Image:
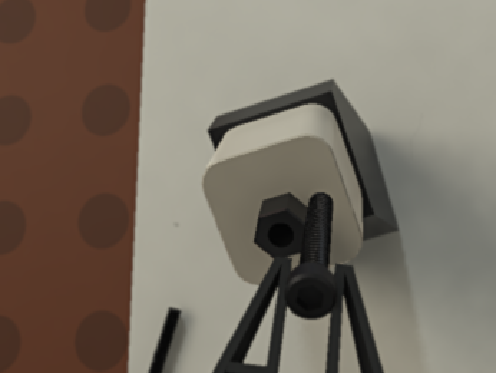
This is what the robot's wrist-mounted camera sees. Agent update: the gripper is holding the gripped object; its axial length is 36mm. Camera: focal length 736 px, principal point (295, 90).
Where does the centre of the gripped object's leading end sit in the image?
(321, 203)
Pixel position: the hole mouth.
(280, 235)
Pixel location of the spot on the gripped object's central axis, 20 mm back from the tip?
(315, 249)
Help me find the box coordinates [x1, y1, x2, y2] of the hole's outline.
[267, 222, 294, 247]
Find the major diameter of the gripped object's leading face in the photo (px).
25
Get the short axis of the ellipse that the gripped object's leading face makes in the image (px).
23
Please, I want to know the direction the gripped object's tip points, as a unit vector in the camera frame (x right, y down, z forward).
[0.08, -0.25, 0.97]
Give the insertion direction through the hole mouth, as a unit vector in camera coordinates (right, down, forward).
[0.08, -0.24, 0.97]
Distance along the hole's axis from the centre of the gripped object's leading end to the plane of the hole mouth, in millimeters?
5.0 mm
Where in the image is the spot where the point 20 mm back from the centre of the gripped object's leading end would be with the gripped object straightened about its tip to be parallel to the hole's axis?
(316, 249)
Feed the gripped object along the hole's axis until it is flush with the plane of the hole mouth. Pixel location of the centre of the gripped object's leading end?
(322, 193)
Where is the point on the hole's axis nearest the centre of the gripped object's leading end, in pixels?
(278, 246)
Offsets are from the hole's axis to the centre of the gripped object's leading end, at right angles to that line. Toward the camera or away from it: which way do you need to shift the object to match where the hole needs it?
Away
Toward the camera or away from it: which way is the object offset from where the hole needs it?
Toward
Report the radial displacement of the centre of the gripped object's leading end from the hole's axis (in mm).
12.6
